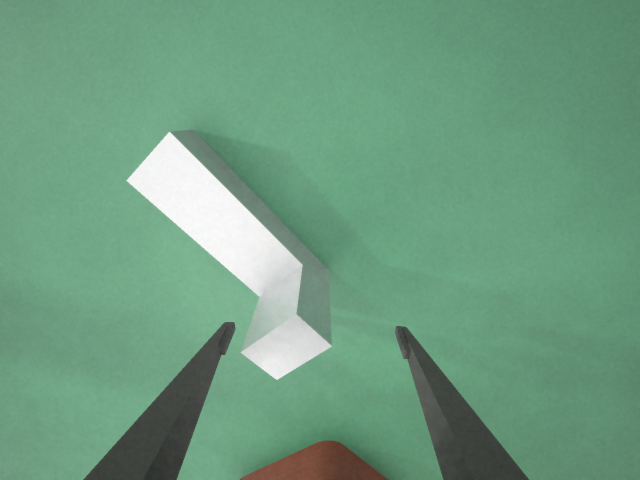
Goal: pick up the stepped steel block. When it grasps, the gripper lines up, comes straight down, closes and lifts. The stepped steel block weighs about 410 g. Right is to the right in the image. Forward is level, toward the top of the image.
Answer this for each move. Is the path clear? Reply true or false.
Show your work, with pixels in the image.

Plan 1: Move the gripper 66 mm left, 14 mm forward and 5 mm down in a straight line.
Path of the gripper's tip: (315, 327) to (170, 295)
Height above the table: 21 mm to 16 mm
After 40 mm, a finger hits the stepped steel block at (313, 356).
Answer: false
